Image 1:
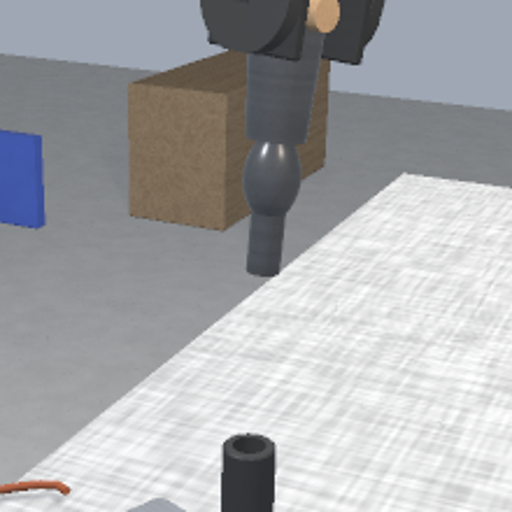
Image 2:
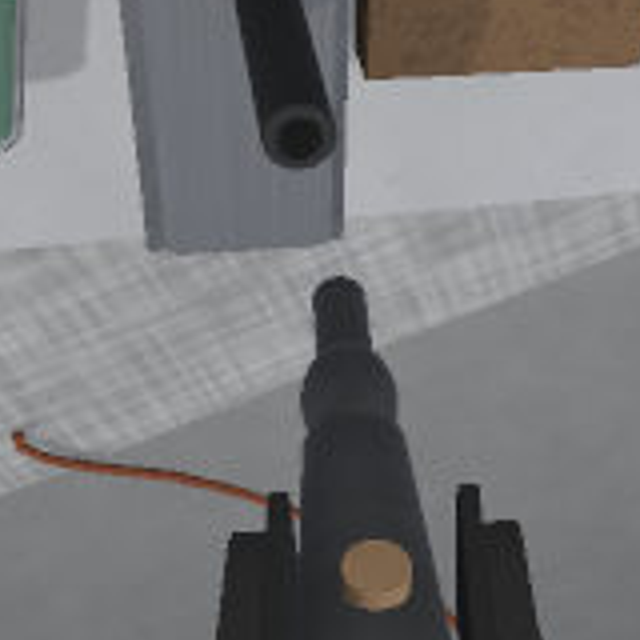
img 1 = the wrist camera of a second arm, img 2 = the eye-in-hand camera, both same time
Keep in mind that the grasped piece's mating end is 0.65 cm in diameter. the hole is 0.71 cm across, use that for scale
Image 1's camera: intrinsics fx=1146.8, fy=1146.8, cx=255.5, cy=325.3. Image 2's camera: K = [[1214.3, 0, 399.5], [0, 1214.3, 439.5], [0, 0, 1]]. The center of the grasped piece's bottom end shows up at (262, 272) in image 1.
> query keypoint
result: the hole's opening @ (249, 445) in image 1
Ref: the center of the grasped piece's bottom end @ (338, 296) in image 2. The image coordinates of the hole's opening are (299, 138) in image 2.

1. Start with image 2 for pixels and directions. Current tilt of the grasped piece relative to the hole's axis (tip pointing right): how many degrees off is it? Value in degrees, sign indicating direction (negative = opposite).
5
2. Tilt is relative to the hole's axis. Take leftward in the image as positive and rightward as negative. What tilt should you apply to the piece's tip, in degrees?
5°
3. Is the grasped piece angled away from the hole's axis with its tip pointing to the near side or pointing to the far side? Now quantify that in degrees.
1 degree to the far side
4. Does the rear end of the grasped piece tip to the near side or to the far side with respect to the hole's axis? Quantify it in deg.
1 degree to the near side
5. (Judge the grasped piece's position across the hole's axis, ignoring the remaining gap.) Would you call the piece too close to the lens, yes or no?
Yes
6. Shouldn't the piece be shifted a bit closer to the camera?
No
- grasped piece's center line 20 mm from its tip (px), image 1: (272, 168)
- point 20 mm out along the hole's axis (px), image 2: (319, 221)
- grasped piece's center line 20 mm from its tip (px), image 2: (350, 412)
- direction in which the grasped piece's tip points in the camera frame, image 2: [-0.10, -0.72, 0.68]
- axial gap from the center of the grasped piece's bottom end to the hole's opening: 38.0 mm
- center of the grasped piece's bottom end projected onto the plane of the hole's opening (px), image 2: (298, 126)
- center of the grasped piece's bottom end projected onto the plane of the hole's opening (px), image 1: (256, 448)
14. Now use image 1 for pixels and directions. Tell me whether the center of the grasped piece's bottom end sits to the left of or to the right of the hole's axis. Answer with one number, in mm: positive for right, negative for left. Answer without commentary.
1.5
